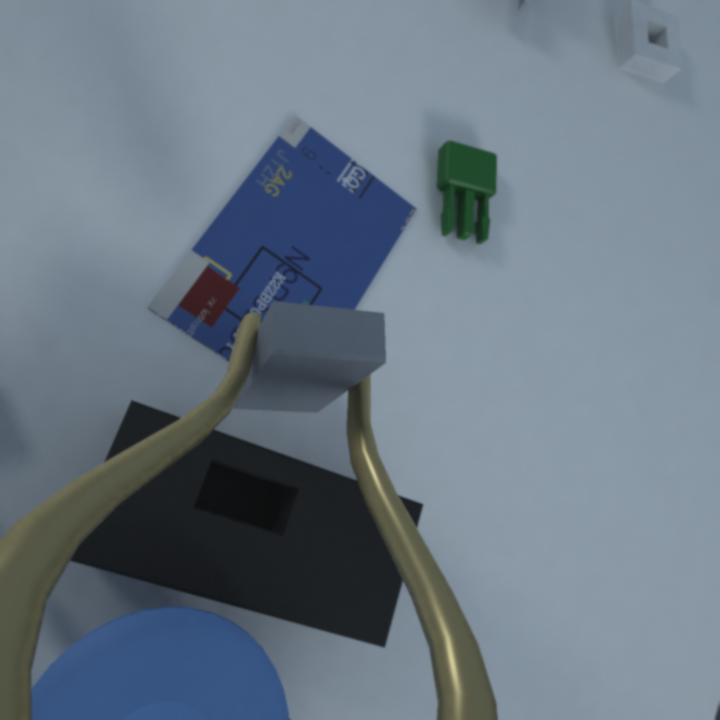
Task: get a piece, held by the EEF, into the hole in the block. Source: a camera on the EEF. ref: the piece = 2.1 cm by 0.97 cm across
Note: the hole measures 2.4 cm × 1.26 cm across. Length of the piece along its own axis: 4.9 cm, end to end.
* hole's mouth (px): (248, 498)
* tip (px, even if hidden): (276, 392)
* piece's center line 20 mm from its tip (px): (294, 372)
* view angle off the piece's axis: 17 degrees
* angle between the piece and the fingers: 61 degrees

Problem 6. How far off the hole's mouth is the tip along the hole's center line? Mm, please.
Unclear when looking along the axis: probably 0 to 12 mm. A side view would help.
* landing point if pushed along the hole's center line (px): (270, 395)

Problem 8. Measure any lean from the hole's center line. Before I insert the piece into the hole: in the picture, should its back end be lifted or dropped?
Dropped

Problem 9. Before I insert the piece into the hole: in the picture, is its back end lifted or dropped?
Lifted

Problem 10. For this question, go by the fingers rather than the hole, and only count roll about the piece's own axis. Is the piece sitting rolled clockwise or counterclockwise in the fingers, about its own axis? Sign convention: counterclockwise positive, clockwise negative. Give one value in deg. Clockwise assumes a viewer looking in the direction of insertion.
17

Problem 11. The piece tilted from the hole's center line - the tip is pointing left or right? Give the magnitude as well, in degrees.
1 degree right

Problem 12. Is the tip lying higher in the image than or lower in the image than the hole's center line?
higher

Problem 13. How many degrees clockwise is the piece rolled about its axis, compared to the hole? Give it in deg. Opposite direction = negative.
-17

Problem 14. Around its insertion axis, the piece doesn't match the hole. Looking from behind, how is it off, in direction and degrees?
Counter-clockwise by 17°

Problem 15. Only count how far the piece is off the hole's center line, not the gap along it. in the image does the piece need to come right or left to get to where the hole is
left

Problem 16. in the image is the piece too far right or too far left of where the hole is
too far right
